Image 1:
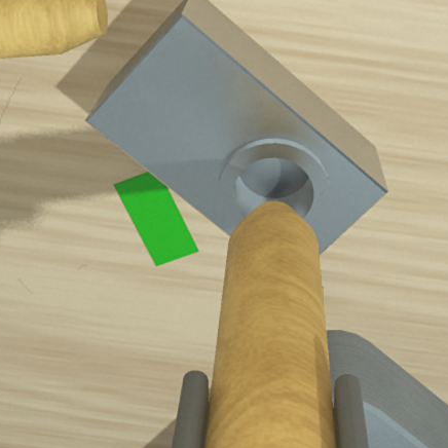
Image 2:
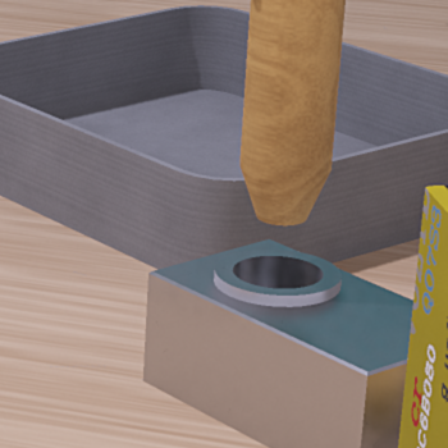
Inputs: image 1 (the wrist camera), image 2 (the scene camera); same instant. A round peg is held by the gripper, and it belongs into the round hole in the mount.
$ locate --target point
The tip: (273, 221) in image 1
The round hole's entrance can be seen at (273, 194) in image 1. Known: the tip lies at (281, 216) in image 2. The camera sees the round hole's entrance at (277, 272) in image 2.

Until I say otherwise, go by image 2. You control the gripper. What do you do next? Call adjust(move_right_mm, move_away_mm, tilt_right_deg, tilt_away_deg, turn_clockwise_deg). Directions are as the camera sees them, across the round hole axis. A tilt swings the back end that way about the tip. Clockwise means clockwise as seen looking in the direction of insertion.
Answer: adjust(0.1, 0.0, 0, 0, 0)
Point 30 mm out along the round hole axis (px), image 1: (272, 245)
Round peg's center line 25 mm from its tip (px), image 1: (272, 270)
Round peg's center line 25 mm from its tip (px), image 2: (287, 133)
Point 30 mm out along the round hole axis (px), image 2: (285, 173)
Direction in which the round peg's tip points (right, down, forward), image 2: [0.02, 0.91, 0.41]
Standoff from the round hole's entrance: 16.9 mm
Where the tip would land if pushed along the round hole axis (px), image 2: (277, 271)
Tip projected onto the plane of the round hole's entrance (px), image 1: (274, 194)
